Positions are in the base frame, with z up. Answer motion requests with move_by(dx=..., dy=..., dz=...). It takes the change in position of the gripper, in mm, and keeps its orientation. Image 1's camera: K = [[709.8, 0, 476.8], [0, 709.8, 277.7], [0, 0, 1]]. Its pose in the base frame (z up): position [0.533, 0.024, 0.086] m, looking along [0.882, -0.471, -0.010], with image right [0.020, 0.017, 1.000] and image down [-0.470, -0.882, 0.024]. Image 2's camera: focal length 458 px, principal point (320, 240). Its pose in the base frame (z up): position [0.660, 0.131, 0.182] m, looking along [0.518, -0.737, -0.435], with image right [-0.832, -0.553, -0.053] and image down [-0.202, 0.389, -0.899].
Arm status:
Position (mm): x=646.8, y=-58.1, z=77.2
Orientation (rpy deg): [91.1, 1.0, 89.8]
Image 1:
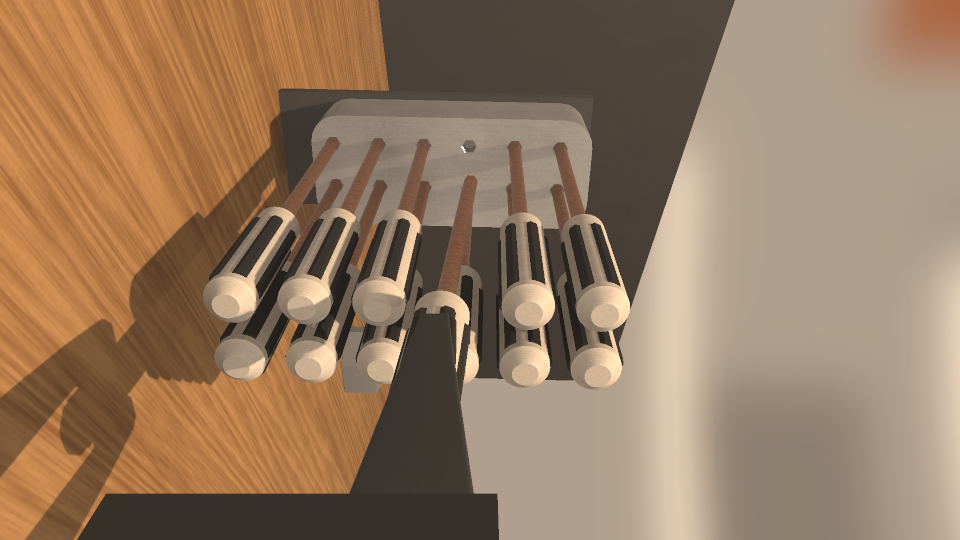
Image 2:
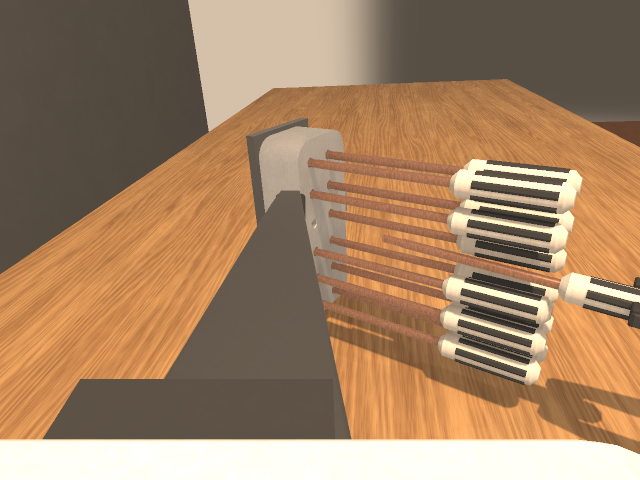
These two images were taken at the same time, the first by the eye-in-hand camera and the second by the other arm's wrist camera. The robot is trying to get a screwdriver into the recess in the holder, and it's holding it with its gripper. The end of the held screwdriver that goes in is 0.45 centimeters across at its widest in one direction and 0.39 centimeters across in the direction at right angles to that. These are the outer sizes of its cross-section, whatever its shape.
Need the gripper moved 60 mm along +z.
move_by(dx=0.0, dy=0.0, dz=60.0)

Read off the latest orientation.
[91.1, 1.0, 89.8]
